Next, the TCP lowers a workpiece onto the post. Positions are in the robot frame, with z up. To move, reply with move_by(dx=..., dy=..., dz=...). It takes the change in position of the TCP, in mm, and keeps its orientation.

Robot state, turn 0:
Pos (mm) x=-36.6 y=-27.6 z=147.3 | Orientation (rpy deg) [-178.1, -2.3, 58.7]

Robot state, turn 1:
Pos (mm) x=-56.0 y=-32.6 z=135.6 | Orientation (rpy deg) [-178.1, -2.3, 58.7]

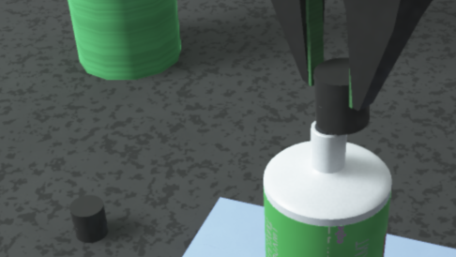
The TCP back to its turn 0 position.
move_by(dx=19.4, dy=5.0, dz=11.7)
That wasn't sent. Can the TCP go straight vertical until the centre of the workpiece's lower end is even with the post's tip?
move_by(dx=0.0, dy=0.0, dz=-2.9)
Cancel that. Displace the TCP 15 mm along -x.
move_by(dx=-15.0, dy=0.0, dz=0.0)
